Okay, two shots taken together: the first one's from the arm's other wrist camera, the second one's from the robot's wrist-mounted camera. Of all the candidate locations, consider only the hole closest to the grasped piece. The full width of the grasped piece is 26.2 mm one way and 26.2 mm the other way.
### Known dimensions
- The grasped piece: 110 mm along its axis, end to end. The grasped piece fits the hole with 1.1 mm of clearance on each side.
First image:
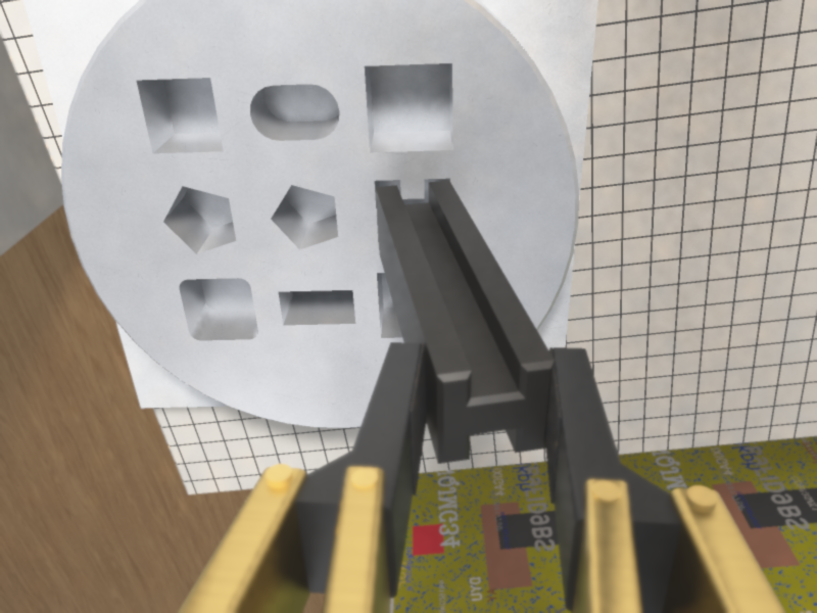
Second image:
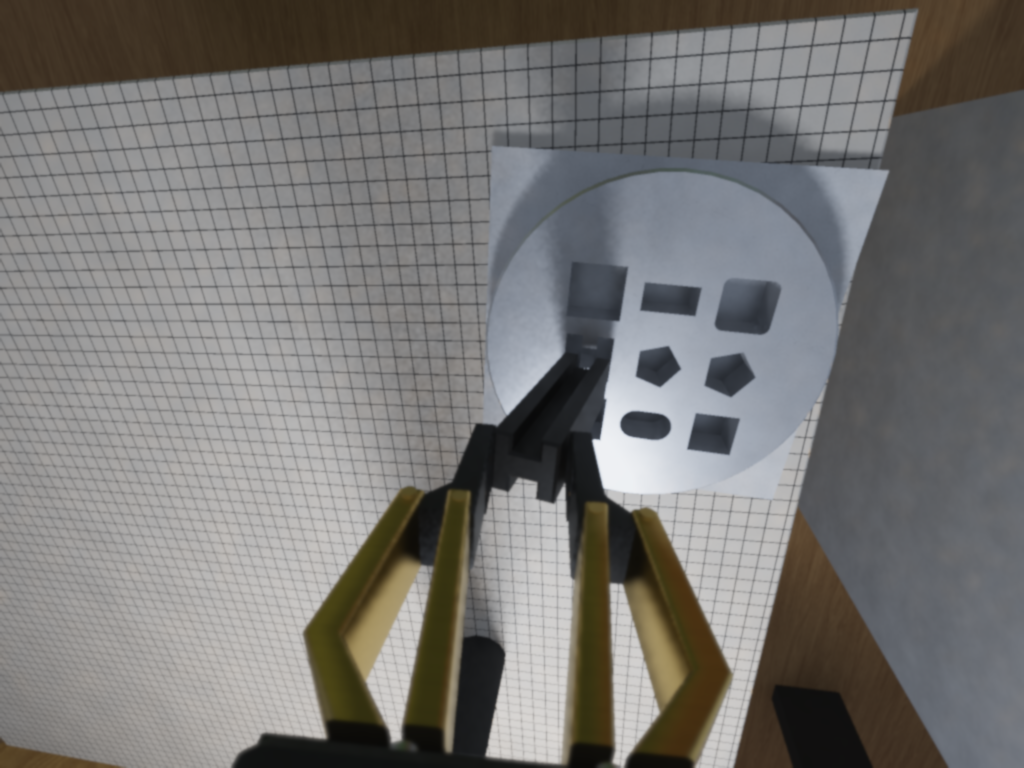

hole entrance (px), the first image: (413, 214)
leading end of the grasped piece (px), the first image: (413, 216)
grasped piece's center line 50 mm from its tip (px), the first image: (441, 285)
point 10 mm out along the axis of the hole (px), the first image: (413, 225)
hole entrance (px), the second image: (587, 358)
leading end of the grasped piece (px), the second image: (585, 376)
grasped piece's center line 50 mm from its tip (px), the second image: (563, 409)
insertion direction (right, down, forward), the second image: [0.16, -0.41, 0.90]
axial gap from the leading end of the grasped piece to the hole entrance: 15.8 mm
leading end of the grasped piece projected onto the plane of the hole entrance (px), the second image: (586, 367)
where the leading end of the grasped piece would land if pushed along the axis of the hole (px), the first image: (413, 200)

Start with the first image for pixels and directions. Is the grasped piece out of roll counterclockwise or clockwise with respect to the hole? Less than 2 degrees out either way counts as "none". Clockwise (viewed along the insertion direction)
none

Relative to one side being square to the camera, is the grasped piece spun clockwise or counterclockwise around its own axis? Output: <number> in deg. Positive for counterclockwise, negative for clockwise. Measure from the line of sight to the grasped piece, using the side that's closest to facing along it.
-19

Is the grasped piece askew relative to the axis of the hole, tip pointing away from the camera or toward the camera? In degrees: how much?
toward, 2 degrees

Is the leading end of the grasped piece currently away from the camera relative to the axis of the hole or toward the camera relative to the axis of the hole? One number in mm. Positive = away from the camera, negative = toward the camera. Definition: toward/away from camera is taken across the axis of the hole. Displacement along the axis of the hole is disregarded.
-5.7

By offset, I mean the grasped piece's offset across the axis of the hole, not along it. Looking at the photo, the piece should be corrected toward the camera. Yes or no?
No
